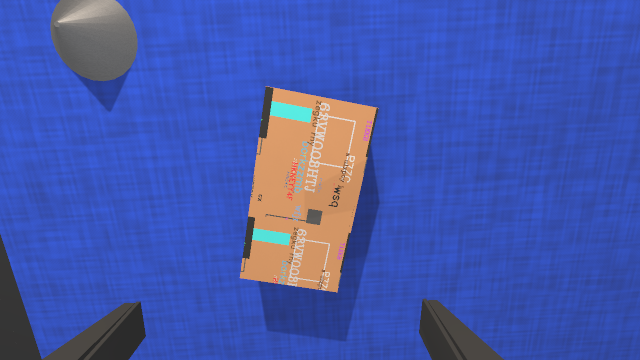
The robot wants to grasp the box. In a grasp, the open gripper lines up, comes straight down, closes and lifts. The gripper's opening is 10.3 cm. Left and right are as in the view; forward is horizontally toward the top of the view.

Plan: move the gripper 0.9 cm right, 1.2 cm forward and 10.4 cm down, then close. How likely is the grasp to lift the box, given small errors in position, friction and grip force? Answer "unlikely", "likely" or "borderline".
likely
